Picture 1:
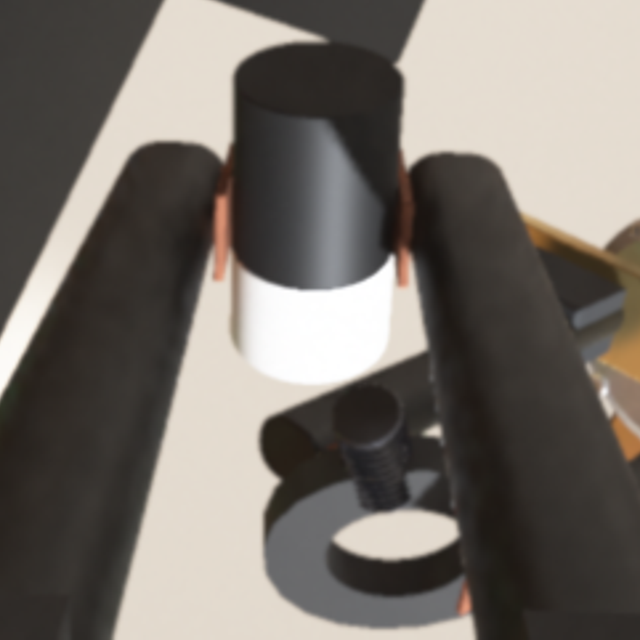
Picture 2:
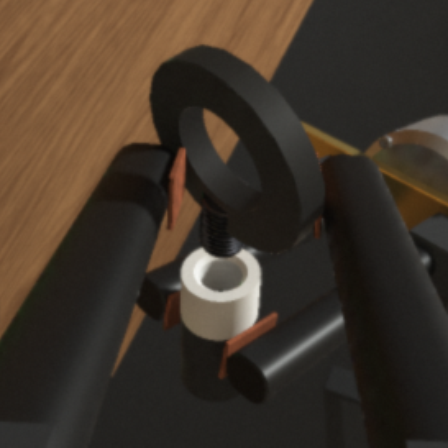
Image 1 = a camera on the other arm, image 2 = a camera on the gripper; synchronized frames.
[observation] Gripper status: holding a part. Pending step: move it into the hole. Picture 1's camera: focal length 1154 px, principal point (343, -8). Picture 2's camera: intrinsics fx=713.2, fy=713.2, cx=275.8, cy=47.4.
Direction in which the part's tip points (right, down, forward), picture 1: [-0.18, -0.82, -0.55]
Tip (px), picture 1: (366, 413)
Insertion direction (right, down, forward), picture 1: [0.05, -0.92, -0.38]
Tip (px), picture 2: (222, 238)
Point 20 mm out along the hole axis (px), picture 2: (223, 203)
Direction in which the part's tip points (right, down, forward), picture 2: [-0.10, 0.73, 0.68]
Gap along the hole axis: 20.2 mm
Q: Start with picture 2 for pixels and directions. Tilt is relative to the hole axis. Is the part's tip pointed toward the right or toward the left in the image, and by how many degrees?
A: Toward the left, 2°
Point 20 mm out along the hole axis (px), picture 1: (303, 458)
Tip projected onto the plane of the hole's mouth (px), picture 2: (219, 309)
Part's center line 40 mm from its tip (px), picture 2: (234, 109)
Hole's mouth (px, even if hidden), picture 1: (308, 327)
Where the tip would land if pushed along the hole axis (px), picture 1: (374, 286)
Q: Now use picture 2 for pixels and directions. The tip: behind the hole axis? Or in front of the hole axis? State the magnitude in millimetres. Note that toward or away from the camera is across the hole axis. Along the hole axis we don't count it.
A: In front, 11.6 mm
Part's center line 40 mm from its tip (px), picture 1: (410, 577)
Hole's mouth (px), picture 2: (221, 271)
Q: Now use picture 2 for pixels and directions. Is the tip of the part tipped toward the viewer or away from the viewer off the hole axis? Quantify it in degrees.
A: Away, 17 degrees
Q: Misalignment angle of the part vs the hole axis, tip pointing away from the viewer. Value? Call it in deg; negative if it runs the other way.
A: 17
